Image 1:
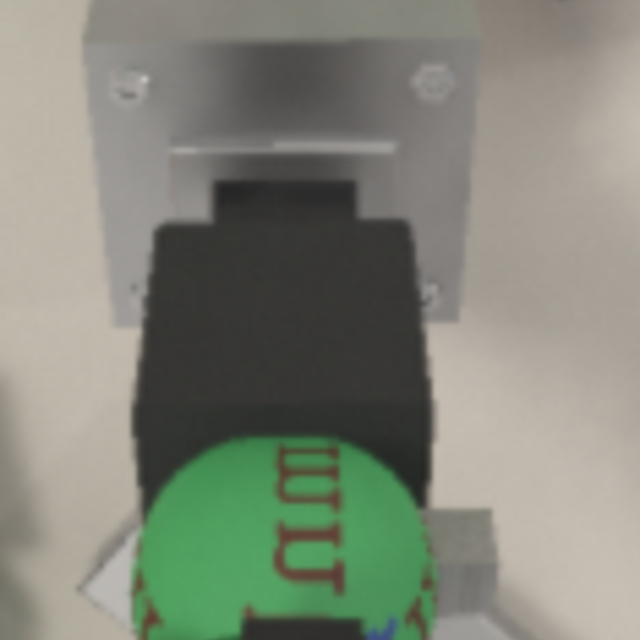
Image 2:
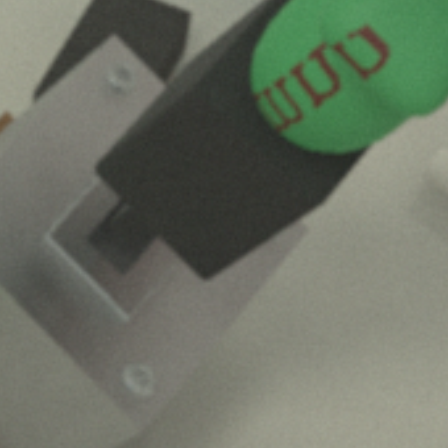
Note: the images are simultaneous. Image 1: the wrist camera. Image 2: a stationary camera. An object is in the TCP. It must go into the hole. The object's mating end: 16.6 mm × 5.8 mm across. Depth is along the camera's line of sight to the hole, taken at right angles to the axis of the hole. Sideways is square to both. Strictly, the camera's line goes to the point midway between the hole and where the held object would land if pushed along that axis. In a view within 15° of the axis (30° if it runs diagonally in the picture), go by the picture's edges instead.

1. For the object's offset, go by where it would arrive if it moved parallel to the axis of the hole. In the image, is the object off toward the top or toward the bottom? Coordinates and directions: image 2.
Top
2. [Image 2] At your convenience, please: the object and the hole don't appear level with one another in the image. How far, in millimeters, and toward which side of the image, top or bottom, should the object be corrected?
Toward the bottom, 0.8 mm
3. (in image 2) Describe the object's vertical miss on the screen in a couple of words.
Too far up
